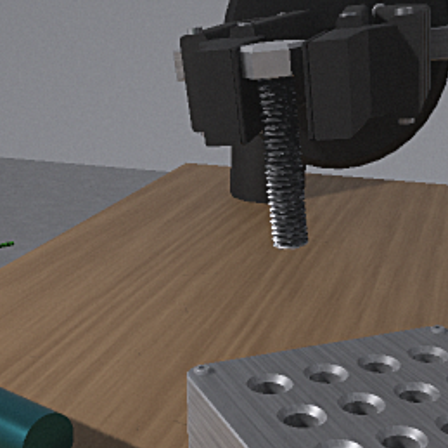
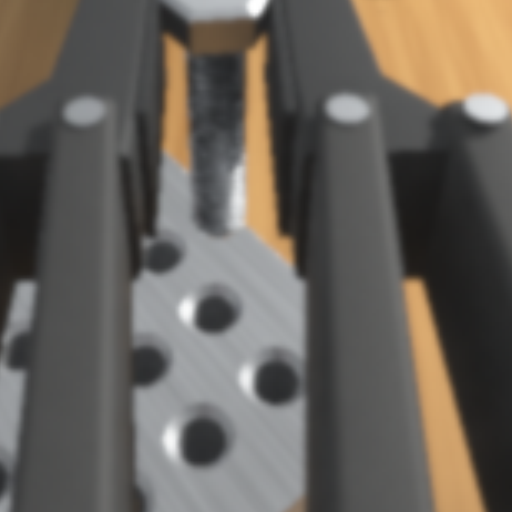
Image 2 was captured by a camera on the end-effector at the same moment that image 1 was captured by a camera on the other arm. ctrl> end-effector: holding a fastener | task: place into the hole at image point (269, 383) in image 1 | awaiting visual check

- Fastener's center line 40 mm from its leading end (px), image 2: (216, 38)
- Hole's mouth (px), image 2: (274, 376)
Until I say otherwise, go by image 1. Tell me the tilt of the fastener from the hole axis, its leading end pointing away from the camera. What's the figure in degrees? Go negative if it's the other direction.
0
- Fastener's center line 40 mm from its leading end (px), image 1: (276, 87)
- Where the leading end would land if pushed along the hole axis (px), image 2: (245, 358)
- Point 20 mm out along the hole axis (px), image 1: (271, 322)
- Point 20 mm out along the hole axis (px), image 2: (265, 321)
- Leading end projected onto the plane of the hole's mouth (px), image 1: (285, 392)
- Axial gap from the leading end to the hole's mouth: 45.4 mm
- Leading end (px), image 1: (290, 244)
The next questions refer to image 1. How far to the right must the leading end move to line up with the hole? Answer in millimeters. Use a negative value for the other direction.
-4.9
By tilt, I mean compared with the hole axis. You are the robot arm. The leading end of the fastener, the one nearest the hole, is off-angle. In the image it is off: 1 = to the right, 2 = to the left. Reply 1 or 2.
1
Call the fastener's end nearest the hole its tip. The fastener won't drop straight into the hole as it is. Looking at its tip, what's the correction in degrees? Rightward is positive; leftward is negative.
-7°
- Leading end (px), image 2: (218, 218)
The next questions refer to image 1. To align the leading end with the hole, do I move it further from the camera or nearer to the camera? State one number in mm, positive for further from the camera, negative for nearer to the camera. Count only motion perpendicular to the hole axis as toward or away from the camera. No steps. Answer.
5.8
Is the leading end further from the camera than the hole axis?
No
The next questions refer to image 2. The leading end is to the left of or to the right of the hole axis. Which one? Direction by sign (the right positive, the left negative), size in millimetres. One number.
-5.3
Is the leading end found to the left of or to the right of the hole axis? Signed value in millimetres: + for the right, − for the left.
-5.3
